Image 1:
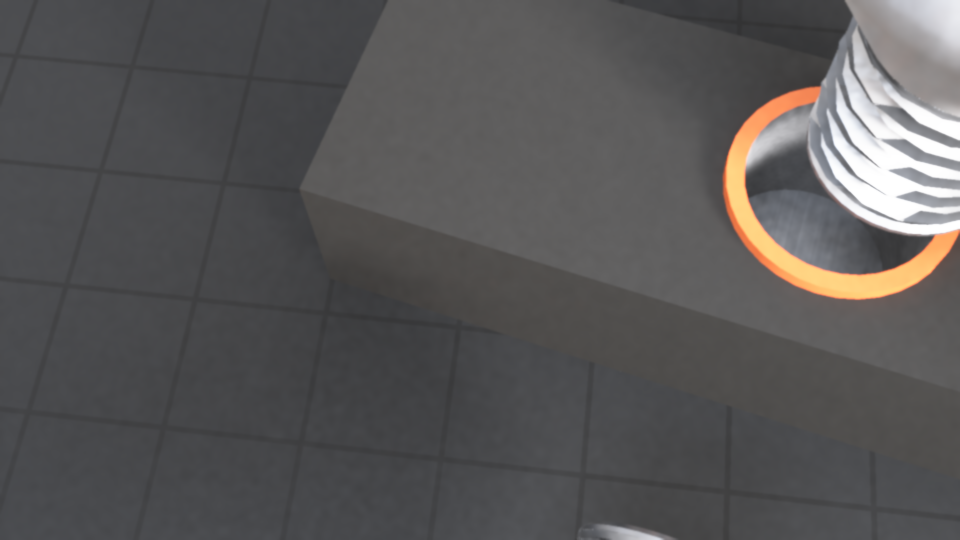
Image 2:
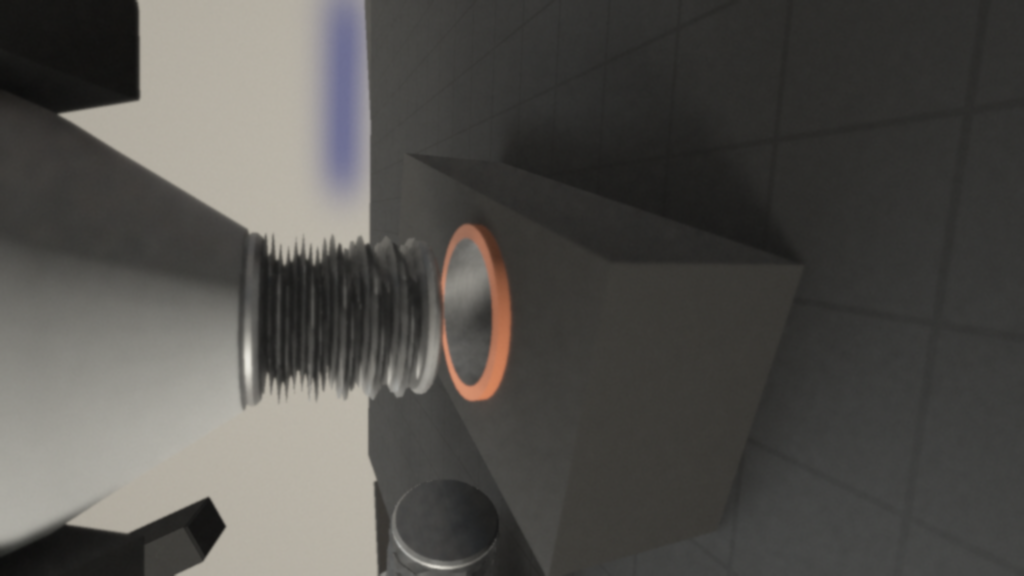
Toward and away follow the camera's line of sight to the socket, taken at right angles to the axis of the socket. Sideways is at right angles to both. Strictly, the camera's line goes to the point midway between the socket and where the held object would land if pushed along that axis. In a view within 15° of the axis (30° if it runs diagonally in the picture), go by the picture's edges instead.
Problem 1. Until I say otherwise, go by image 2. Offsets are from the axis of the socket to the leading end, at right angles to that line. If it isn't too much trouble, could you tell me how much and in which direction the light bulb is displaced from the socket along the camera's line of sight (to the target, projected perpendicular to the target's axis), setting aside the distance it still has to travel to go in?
5.0 mm toward the camera
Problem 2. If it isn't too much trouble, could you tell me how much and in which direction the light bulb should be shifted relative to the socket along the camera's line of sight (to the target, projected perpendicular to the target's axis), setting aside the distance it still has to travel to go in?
5.0 mm away from the camera
